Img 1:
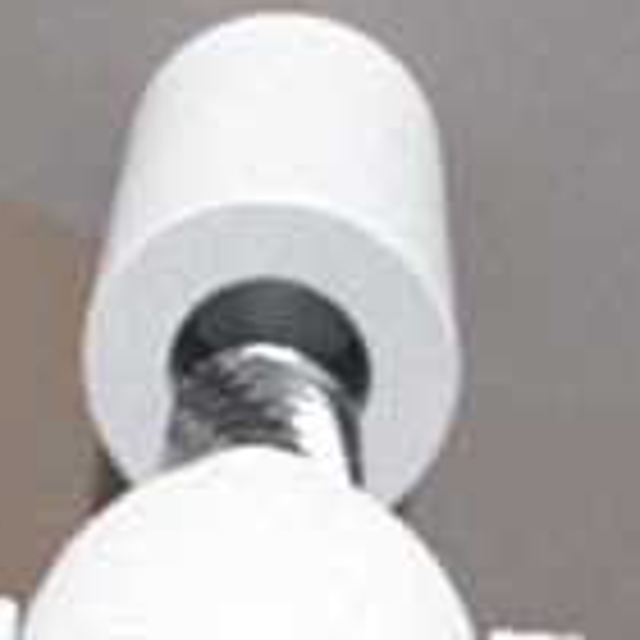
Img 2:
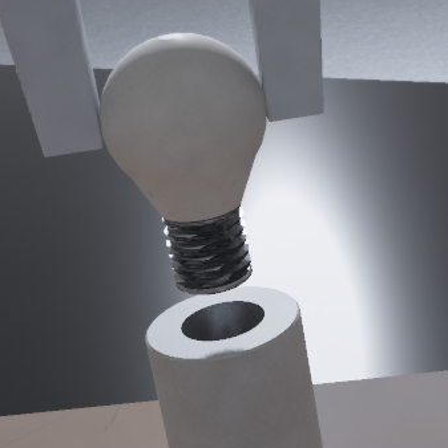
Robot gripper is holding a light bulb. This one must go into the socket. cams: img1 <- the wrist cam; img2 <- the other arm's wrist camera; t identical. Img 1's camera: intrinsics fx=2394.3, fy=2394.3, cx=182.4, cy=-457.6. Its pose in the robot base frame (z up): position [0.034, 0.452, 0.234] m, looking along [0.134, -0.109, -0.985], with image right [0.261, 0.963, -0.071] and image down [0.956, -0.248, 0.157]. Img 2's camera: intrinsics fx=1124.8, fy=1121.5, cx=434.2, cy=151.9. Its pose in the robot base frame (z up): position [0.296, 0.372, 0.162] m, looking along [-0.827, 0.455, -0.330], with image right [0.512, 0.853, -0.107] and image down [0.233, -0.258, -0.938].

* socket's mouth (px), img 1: x=269, y=373
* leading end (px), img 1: x=264, y=434
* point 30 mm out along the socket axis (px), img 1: x=251, y=621
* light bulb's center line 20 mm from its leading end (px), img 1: x=253, y=606
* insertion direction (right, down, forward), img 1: [0.07, -0.16, 0.99]
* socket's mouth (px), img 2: x=223, y=320
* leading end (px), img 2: x=214, y=278
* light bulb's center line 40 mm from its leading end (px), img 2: x=174, y=60
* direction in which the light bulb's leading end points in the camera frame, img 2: [0.10, 0.94, 0.33]
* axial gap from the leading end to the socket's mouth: 0.0084 m
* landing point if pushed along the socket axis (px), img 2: x=222, y=320
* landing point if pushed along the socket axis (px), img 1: x=268, y=374
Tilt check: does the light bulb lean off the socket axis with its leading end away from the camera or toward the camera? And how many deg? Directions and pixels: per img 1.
0°
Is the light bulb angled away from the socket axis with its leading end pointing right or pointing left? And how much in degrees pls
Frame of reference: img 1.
0°
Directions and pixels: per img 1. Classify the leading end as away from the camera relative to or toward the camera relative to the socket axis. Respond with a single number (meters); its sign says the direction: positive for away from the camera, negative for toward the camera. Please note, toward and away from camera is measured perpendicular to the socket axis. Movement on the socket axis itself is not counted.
0.0001
